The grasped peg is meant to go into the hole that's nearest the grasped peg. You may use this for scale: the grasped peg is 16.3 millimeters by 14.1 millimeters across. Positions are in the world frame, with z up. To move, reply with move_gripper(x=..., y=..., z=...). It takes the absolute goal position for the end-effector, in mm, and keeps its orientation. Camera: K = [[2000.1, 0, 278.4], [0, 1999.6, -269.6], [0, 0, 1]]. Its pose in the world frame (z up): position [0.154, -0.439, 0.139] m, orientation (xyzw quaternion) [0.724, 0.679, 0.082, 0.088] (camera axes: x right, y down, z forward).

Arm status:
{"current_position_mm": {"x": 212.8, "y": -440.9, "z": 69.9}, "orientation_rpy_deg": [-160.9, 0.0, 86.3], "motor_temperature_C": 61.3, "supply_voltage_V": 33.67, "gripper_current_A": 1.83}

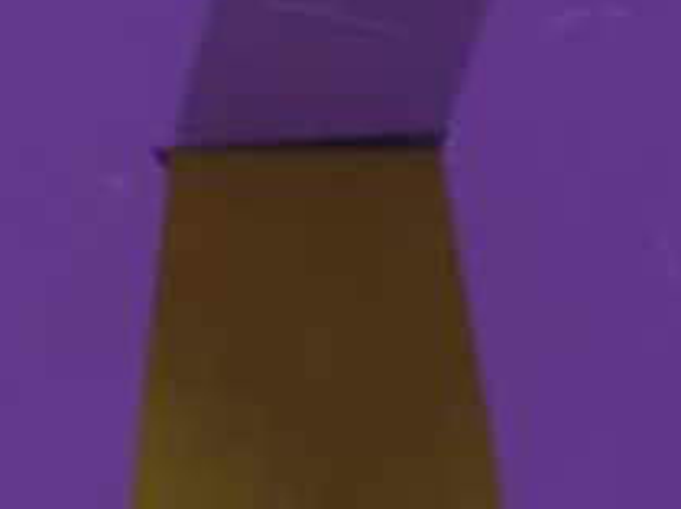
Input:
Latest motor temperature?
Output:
61.3 C
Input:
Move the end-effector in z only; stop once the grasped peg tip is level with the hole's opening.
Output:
move_gripper(x=212.8, y=-440.9, z=69.8)
